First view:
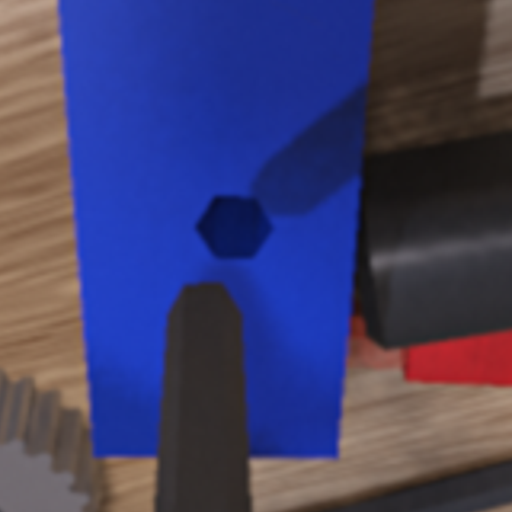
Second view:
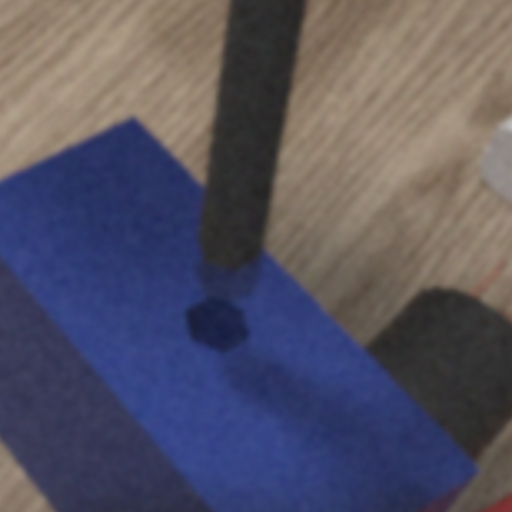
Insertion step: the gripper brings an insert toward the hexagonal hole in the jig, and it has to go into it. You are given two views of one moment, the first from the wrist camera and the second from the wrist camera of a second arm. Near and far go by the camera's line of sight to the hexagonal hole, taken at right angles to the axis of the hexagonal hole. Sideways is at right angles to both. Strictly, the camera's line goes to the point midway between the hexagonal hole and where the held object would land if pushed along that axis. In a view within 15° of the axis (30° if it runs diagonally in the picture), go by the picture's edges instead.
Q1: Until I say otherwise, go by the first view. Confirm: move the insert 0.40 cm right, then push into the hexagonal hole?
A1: No. Swing the insert's rear end 11 degrees away from the camera, pivoting on its tip. Then make that move, and guide it straight in.
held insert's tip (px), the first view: (204, 312)
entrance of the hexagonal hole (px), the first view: (234, 227)
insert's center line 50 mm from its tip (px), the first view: (203, 497)
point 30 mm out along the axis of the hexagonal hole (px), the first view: (234, 343)
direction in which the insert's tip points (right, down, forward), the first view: [-0.03, -0.54, 0.84]
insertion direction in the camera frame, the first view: [-0.01, -0.69, 0.73]
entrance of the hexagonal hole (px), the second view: (217, 324)
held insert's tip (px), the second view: (228, 249)
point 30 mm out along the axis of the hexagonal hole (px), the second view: (260, 215)
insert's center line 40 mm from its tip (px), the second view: (262, 36)
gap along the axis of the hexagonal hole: 2.35 cm
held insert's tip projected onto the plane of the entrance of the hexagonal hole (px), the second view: (197, 332)
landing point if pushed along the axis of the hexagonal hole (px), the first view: (206, 224)
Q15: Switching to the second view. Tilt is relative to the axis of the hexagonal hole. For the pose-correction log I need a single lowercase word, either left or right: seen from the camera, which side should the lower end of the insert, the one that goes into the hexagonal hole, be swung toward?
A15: left
